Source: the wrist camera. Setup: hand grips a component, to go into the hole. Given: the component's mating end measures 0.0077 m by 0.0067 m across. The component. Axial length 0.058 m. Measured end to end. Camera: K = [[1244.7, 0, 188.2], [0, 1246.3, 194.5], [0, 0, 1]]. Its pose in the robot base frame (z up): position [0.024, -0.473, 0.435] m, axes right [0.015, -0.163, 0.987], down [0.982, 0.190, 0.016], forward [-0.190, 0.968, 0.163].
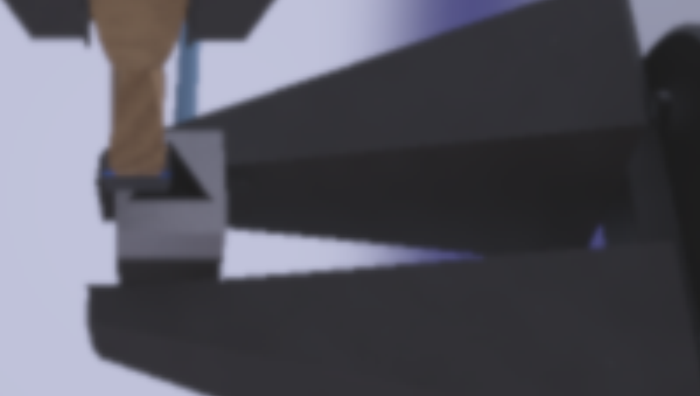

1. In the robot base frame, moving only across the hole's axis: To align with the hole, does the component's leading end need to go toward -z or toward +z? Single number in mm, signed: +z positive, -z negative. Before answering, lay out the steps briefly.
Move to the right ≈ 4.1 mm, along [0.03, -0.13, 0.99]
Move further from the camera ≈ 0.0 mm, along [-0.93, 0.37, 0.08]
z: 4.1 × 0.99 + 0.0 × 0.08 = 4.1 mm
Answer: 4.1
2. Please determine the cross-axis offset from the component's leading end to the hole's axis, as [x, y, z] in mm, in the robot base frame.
[0.1, -0.5, 4.0]
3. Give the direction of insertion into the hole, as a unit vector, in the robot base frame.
[0.38, 0.92, 0.11]
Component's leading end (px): (136, 175)
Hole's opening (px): (170, 180)
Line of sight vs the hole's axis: 34°
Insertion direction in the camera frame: [-0.03, 0.55, 0.84]
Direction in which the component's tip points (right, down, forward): [-0.04, 0.54, 0.84]
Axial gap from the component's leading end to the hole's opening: 0.8 mm
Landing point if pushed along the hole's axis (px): (136, 179)
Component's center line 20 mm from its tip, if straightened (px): (136, 71)
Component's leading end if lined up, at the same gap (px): (170, 176)
